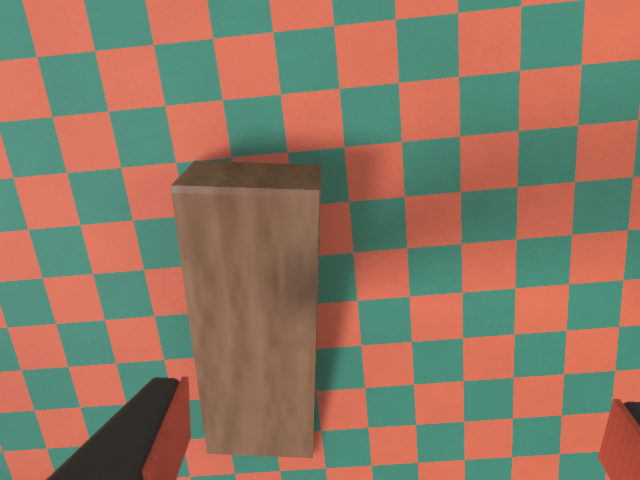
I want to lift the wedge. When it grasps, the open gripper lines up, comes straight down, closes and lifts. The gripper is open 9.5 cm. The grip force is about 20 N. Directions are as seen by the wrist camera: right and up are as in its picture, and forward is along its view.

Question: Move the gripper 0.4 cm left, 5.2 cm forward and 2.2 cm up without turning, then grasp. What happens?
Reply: A finger hits the wedge on the way in.
